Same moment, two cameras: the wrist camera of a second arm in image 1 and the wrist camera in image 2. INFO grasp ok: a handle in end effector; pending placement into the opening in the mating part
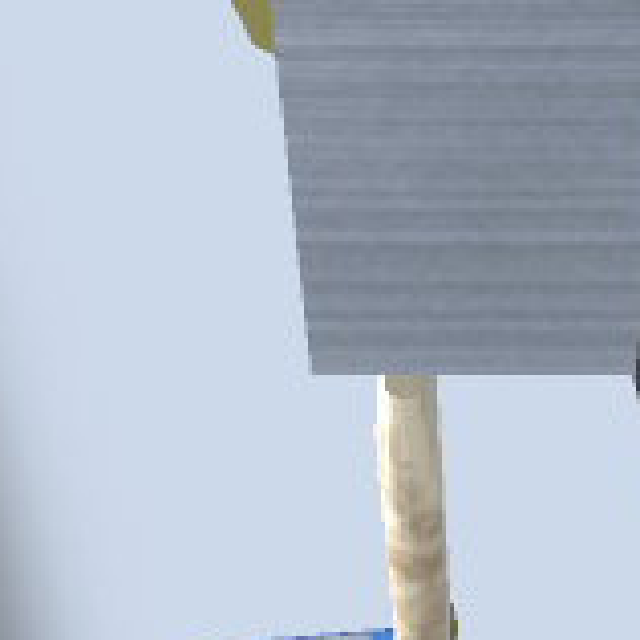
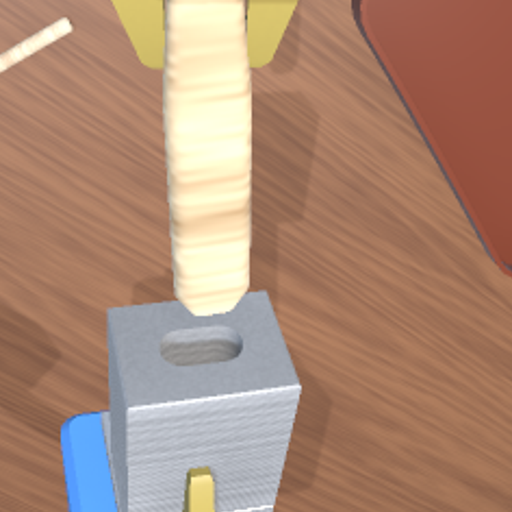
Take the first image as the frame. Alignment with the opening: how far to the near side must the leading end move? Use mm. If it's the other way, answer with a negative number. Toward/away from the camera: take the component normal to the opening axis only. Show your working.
The first image: leading end at (403, 369), opening at (473, 231)
The second image: leading end at (212, 306), opening at (201, 345)
Let g be the gap along the axis, d the offset away from the first image's camera, and s the offset to the right in the first image
s ≈ -5.4 mm
In the first image it looks 10.7 mm out along the axis: 0.71 g - 0.71 d - 0.02 s = 10.7
In the second image it looks 1.1 mm across the axis (right is positive): 0.97 d - 0.24 s = 1.1
Solving: g = 14.7 mm, d = -0.2 mm
Answer: -0.2
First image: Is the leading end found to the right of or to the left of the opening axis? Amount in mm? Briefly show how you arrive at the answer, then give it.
Leading end at (403, 369), opening at (473, 231)
Gap along the axis ≈ 14.8 mm
Pushed straight in, it lands at (397, 235)
Its miss has a component of 75.8 px left
Scale that way ≈ 13.94 px/mm
Offset = 75.8 / 13.94 = 5.4 mm
Answer: left, 5.4 mm
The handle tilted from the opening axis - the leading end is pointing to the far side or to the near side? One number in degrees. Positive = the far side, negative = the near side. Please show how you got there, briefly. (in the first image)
Leading end at (403, 369)
30 mm back along its center line: (421, 602)
If it were straight, that would be at (414, 580)
The difference has a component of 22.4 px to the near side
At about 9.17 px/mm, that's 22.4 / 9.17 = 2.4 mm
Its back end leans asin(2.4 / 30) = 5° that way, so its leading end points to the far side
Answer: 5
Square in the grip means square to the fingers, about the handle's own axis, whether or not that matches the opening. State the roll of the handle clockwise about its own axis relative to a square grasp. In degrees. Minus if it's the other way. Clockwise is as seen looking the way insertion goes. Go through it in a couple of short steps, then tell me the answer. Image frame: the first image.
Across its leading end, its midline runs from (385, 369) to (422, 368)
Square in the fingers, that would run from (385, 372) to (421, 366)
So it's rolled about 12° counterclockwise
Answer: -12
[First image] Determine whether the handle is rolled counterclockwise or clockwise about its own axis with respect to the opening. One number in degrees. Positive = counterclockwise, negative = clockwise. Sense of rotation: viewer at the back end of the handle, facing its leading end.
0
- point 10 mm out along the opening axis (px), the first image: (473, 324)
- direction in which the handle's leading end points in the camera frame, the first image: [-0.04, -0.67, -0.74]
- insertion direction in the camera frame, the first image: [-0.01, -0.61, -0.79]
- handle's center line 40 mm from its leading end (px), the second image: (206, 66)
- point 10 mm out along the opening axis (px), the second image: (205, 302)
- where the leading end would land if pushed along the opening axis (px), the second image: (206, 371)
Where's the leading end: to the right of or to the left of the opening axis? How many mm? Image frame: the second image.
right, 1.1 mm
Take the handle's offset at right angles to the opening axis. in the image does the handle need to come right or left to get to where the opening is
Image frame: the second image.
left
